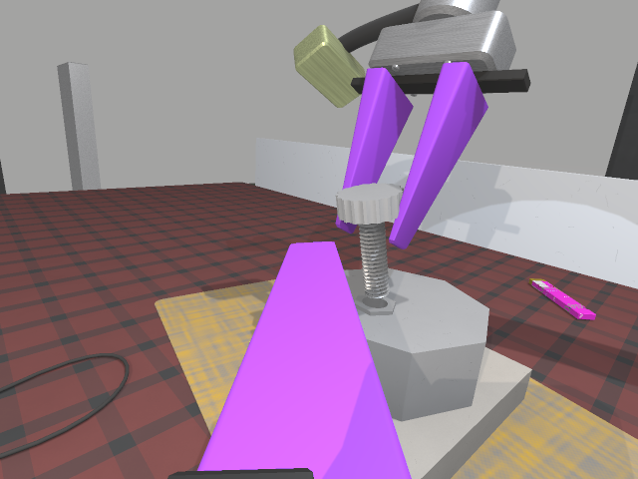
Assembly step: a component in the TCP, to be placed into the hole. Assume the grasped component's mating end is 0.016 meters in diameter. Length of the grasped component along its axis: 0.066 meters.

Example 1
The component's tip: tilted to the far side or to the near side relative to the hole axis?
far side
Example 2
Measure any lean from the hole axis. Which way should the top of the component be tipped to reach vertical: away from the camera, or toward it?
away
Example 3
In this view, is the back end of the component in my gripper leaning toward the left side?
Yes
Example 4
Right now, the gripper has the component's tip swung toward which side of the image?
Right
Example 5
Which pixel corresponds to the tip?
[376, 293]
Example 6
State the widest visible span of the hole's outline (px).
26
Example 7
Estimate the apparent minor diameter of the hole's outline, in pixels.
11
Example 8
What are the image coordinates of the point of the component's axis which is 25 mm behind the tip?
[374, 257]
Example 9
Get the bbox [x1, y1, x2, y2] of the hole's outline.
[362, 296, 387, 308]
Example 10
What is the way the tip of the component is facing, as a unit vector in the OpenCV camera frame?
[0.12, 0.92, 0.36]
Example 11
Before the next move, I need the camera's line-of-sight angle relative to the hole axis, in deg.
65
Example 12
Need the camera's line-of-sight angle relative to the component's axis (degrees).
60
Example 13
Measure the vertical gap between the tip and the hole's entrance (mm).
7.1
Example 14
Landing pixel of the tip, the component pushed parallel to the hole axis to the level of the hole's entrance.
[375, 303]
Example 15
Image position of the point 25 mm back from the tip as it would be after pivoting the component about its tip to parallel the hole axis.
[381, 255]
